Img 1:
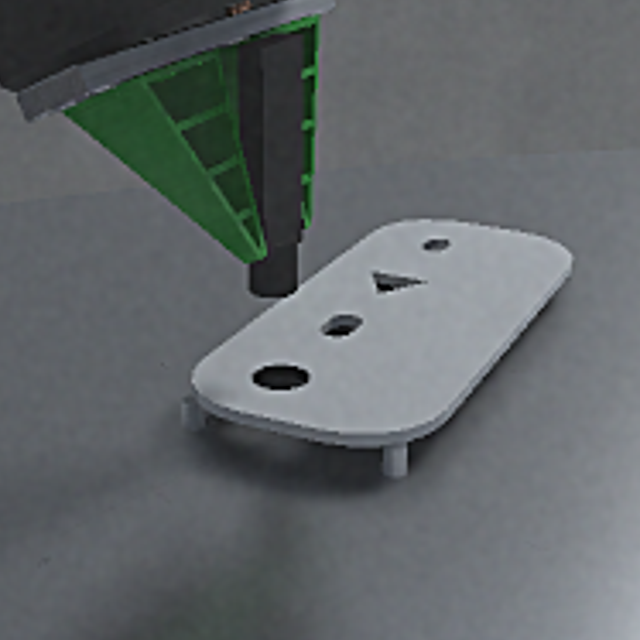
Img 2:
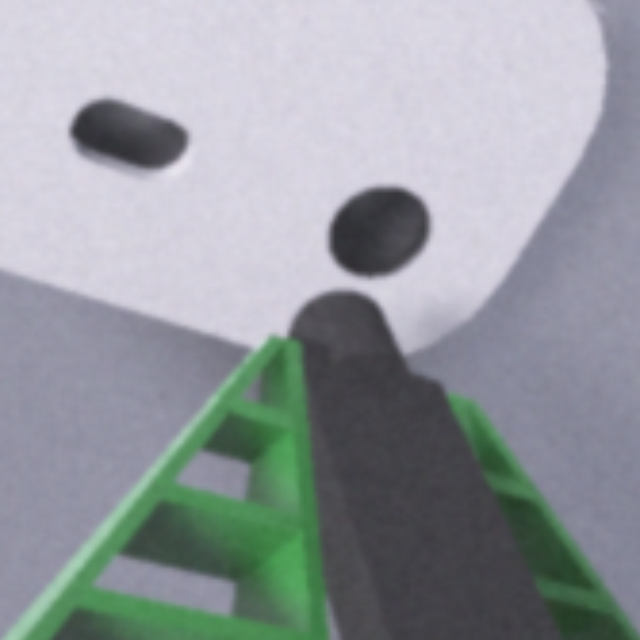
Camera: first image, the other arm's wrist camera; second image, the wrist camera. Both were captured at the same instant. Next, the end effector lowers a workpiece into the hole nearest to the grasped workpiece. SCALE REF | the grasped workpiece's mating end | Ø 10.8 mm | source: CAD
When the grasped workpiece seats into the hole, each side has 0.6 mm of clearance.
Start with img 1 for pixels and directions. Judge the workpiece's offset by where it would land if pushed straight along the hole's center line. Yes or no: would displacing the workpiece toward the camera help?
Yes

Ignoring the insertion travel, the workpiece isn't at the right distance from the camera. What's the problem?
It's too far from the camera.

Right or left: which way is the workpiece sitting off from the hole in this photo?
left

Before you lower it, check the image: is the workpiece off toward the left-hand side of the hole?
Yes

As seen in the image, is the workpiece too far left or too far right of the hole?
Too far left
